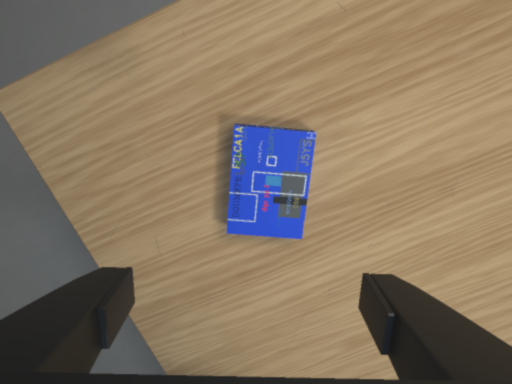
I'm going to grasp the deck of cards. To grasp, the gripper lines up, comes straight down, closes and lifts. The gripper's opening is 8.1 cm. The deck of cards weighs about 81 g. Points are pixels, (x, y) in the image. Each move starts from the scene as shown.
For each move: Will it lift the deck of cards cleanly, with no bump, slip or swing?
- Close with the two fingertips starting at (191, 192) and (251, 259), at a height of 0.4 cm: No.
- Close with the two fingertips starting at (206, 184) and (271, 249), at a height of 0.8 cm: No.
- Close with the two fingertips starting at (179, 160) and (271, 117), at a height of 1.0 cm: No.
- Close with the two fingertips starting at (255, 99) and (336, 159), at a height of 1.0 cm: No.
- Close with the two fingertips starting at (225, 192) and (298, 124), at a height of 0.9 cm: No.
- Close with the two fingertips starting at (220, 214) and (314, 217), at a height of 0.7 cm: Yes.
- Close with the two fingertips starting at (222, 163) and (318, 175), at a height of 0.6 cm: Yes.
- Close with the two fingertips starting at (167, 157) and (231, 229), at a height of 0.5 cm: No.
